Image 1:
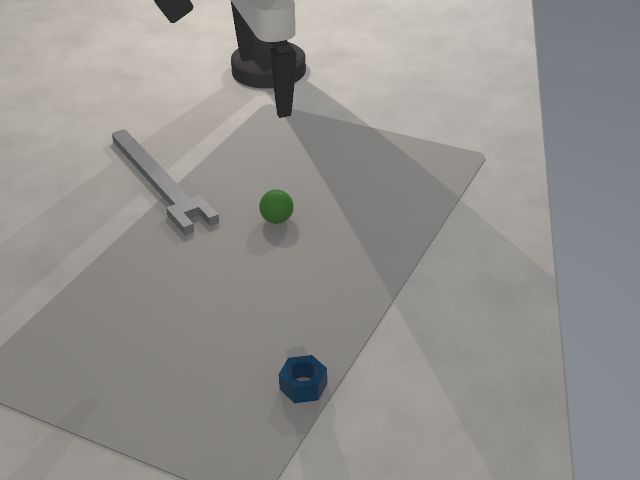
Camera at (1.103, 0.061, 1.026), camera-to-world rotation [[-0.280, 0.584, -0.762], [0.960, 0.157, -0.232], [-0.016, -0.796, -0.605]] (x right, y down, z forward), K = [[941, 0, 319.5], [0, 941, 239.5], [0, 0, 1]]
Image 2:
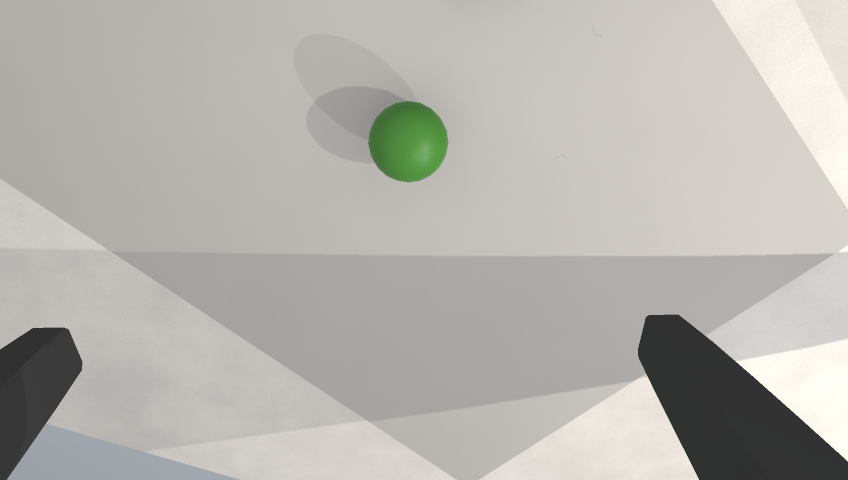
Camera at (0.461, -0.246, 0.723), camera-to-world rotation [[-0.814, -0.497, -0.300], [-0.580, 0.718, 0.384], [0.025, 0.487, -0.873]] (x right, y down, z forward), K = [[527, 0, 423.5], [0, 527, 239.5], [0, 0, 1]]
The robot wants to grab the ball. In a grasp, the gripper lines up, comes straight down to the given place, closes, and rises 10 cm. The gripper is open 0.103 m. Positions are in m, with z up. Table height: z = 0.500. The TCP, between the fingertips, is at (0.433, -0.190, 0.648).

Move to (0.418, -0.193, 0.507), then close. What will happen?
It's held firmly, and lifts cleanly.
